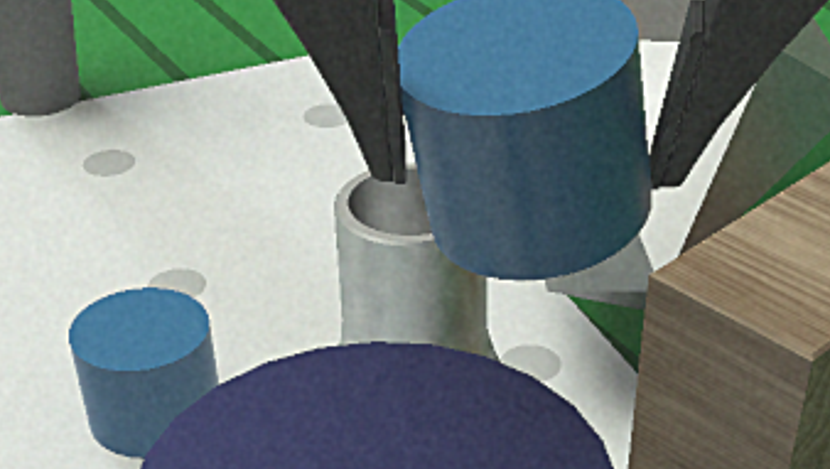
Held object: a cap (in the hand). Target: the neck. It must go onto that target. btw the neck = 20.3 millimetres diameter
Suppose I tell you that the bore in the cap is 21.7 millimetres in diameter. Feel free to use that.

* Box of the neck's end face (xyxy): [337, 162, 484, 241]
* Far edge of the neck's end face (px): (413, 162)
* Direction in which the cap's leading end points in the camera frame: [0.15, 0.67, 0.72]
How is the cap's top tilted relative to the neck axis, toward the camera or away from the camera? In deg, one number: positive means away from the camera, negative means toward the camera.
-4.6
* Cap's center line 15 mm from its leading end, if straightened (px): (546, 92)
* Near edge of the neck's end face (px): (408, 241)
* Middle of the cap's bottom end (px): (540, 210)
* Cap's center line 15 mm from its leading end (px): (523, 99)
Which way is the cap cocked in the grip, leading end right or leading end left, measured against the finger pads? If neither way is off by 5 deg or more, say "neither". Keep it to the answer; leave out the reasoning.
Right
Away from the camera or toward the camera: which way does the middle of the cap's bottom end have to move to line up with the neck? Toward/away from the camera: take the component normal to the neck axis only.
Away
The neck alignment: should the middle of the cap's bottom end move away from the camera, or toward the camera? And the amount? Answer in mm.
Away, 18 mm
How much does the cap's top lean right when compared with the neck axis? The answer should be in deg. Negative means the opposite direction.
-9.7
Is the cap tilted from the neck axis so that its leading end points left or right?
Right
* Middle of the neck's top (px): (411, 200)
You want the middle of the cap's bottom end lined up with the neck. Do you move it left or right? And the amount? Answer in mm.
Left, 16 mm
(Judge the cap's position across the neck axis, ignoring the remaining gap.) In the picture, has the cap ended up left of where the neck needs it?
No
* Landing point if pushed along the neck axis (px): (537, 279)
